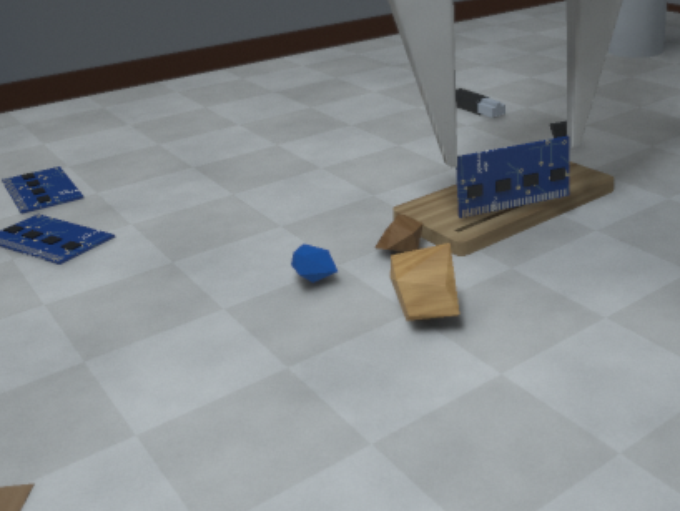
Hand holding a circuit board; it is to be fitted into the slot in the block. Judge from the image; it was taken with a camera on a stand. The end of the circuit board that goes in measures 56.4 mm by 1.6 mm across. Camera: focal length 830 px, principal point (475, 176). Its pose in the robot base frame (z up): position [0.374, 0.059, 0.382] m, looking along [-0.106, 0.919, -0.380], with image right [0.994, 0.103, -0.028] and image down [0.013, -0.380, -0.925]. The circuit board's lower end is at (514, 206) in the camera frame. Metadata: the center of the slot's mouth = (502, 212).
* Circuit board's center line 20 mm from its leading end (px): (514, 167)
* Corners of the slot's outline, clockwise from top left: (454, 230), (542, 194), (546, 196), (458, 232)
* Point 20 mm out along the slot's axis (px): (501, 173)
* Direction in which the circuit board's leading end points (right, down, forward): [0.04, 0.90, 0.42]
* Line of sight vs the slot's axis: 65°
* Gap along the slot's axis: 3.8 mm
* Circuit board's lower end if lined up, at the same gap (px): (502, 205)
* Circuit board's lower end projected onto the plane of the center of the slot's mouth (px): (514, 213)

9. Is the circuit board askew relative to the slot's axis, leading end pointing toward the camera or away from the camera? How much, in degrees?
3° away

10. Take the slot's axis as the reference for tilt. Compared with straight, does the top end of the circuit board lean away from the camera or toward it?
toward

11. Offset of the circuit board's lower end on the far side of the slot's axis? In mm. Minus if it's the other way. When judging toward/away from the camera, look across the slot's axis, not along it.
-1.5

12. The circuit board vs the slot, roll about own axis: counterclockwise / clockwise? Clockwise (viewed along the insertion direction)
Clockwise

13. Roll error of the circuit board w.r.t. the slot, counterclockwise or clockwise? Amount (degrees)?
21° clockwise

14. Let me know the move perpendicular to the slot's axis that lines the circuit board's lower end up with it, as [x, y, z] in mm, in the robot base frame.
[-6.1, 1.0, 0.0]

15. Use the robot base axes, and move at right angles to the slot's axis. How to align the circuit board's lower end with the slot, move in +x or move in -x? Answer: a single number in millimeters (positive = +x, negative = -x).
-6.1

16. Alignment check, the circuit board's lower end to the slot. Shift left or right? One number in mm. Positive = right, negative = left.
-6.0

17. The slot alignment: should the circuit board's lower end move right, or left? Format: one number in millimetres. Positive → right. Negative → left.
-6.0

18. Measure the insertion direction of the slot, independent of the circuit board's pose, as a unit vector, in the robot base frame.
[0.00, 0.00, -1.00]
